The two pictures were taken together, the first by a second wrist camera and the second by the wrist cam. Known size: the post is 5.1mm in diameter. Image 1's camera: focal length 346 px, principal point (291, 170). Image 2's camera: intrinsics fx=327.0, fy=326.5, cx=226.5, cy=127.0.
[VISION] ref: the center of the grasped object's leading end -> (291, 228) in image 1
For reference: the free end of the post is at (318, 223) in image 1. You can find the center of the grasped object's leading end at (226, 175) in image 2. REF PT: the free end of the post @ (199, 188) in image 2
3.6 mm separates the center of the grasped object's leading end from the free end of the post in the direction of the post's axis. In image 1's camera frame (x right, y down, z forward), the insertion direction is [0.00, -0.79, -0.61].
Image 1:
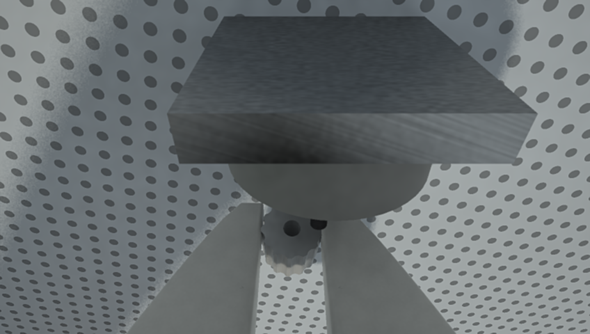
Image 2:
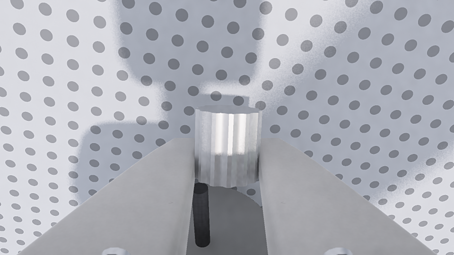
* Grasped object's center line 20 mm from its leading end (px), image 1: (289, 249)
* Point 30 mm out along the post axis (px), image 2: (194, 99)
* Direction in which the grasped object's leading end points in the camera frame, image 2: [-0.04, 0.98, 0.19]
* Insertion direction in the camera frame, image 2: [0.00, 0.85, 0.53]
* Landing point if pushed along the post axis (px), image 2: (226, 184)
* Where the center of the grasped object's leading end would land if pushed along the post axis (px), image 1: (292, 220)
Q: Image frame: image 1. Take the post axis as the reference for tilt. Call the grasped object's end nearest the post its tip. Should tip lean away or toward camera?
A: away
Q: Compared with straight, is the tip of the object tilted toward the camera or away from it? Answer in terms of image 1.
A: The tip is tilted 21° toward the camera.
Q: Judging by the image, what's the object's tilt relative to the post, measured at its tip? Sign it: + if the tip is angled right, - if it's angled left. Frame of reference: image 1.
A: 3°
